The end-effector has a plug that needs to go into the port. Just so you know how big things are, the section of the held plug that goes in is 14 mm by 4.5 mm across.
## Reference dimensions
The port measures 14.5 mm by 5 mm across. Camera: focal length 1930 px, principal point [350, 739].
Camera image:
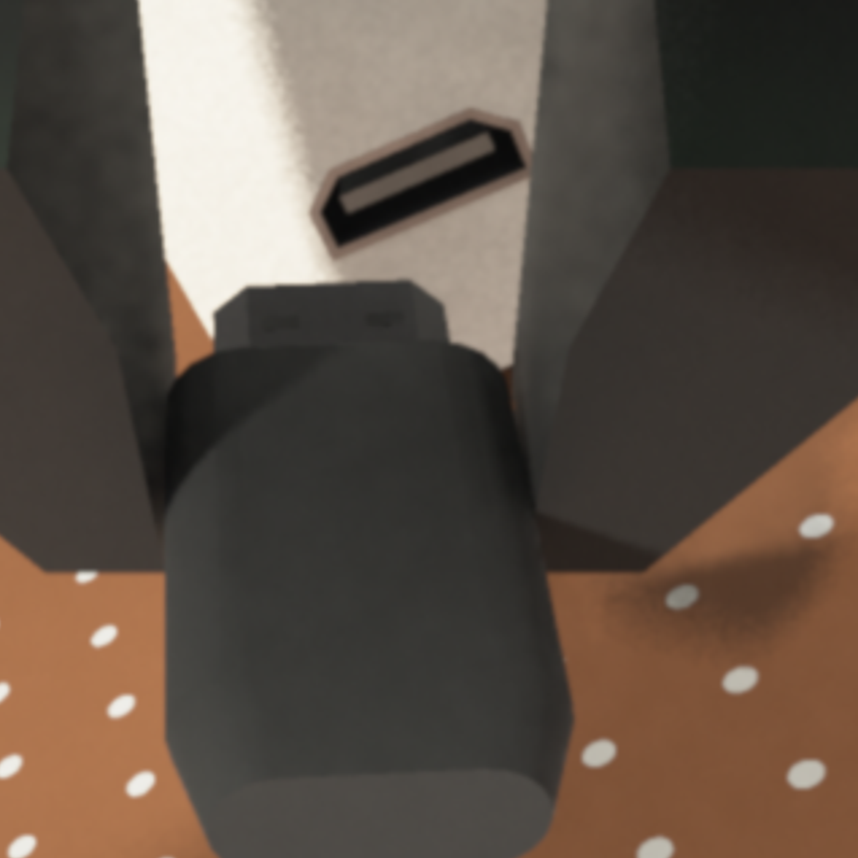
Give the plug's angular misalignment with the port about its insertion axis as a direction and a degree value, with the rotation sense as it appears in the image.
clockwise 24 deg
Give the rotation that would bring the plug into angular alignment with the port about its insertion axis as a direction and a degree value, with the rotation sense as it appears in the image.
anticlockwise 24 deg
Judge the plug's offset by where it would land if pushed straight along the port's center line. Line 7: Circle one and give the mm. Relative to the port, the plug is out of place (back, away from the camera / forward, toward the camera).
Forward, toward the camera, 2.7 mm
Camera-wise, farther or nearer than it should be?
Nearer
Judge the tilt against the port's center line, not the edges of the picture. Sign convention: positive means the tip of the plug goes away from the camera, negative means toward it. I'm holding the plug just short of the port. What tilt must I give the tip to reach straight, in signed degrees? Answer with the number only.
5
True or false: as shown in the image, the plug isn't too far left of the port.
False
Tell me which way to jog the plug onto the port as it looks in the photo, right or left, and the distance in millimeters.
Right, 6.4 millimeters
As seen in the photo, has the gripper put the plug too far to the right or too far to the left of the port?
It has put it too far to the left.
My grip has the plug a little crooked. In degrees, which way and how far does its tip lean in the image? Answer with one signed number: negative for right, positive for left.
2°
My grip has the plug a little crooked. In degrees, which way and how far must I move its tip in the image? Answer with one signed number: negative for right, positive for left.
-2°
